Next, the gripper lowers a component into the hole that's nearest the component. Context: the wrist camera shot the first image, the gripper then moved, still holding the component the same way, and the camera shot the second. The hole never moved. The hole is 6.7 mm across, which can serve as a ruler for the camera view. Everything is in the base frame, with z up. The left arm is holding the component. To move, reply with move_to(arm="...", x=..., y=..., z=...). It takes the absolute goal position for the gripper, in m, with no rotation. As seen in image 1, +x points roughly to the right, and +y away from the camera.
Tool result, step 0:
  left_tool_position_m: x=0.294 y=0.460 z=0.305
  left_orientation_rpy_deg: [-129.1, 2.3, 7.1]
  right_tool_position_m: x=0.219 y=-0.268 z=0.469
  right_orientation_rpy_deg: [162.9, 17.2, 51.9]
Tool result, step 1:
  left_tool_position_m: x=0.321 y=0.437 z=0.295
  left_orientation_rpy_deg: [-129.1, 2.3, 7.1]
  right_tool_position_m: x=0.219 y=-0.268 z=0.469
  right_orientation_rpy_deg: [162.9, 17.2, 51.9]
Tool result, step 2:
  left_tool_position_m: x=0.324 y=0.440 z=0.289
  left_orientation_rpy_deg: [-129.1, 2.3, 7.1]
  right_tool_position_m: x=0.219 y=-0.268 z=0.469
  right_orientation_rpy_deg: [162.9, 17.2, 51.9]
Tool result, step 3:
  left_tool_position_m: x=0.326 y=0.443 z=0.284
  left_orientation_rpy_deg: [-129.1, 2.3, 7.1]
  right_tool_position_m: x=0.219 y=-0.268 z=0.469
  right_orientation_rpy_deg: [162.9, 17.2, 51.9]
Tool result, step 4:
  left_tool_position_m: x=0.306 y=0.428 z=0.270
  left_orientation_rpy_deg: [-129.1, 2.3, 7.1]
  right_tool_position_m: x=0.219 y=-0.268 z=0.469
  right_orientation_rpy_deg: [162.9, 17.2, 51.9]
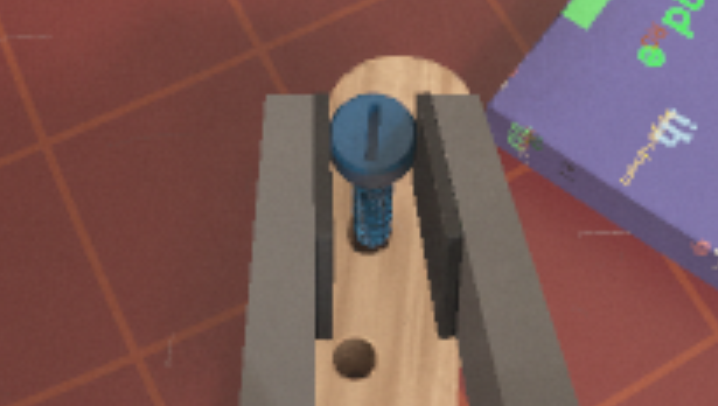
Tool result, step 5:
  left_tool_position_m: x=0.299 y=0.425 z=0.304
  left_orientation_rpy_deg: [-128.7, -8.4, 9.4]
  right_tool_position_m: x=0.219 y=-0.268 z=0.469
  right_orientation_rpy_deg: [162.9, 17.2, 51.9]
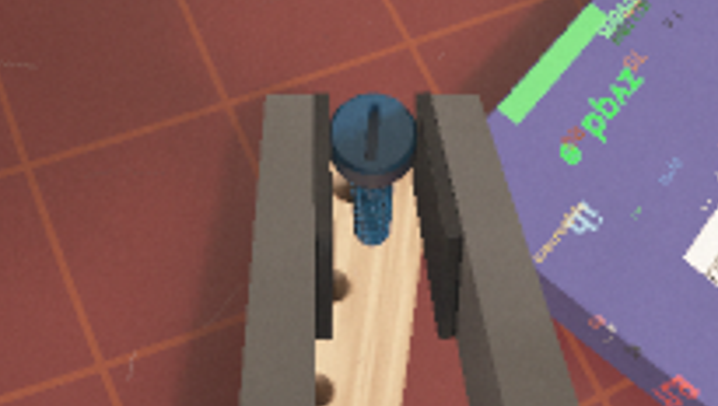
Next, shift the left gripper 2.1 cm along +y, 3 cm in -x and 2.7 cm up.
move_to(arm="left", x=0.269, y=0.446, z=0.331)
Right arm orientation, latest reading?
[162.9, 17.2, 51.9]
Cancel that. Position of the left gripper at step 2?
x=0.324 y=0.440 z=0.289
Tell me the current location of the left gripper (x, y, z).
x=0.299 y=0.425 z=0.304
